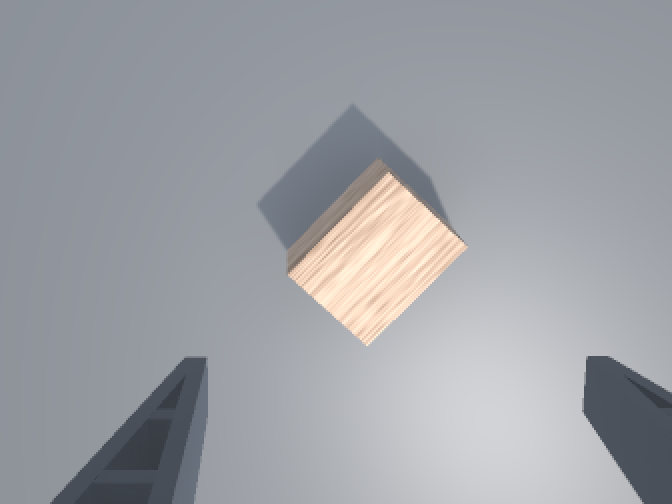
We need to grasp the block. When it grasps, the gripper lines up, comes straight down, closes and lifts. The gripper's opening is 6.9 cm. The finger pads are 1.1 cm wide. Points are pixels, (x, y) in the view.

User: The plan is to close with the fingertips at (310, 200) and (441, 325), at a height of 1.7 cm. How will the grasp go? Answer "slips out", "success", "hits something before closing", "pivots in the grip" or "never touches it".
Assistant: success
